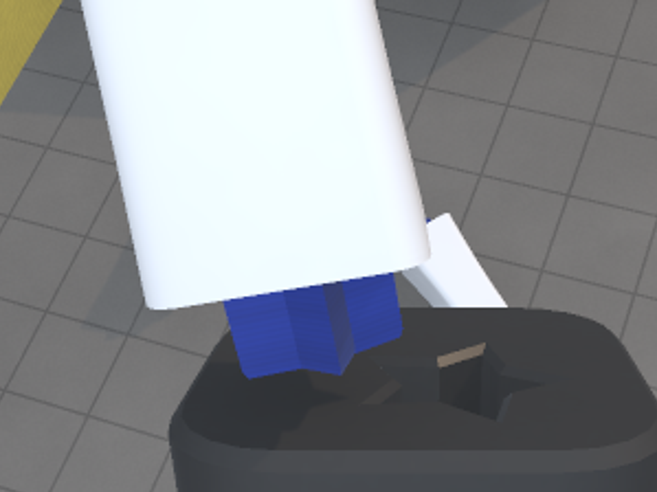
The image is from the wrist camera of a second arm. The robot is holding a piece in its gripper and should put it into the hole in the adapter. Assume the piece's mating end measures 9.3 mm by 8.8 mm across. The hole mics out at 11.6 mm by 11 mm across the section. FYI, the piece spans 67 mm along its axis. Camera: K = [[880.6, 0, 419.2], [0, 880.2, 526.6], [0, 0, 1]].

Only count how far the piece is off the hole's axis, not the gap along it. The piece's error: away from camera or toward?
Toward the camera.
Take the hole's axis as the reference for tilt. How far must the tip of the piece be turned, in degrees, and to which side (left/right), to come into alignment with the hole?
9.0 degrees, left
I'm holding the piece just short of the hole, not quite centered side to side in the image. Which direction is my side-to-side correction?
Rightward.
